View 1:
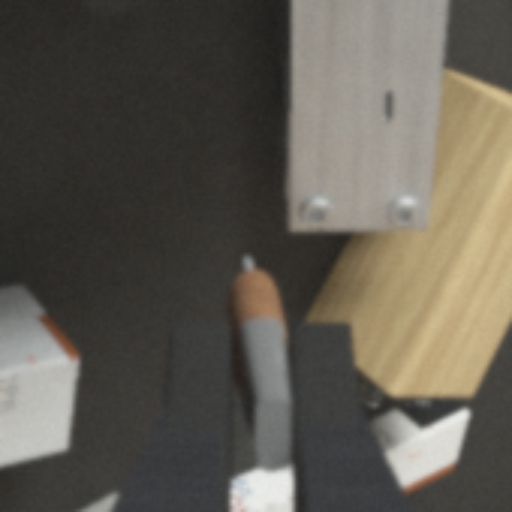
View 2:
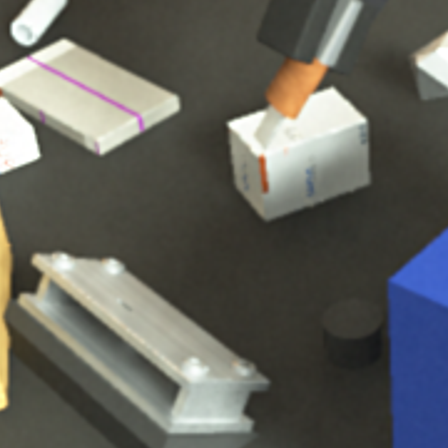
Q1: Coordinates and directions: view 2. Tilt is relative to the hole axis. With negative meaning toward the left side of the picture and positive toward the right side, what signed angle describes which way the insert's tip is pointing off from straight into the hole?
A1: -8°

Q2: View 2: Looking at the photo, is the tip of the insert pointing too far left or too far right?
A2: It's pointing too far left.

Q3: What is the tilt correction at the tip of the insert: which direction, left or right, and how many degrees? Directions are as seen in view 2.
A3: Right, 8°

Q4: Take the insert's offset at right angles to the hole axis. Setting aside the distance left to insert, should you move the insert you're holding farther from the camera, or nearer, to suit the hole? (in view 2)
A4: Nearer

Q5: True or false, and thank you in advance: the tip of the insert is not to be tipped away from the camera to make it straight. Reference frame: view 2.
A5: True

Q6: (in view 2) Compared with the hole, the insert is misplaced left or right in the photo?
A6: Right

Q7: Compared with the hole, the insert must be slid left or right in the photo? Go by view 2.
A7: Left

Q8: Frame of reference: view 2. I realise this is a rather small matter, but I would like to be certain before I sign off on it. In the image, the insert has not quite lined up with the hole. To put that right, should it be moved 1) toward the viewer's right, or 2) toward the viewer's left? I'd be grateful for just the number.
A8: 2
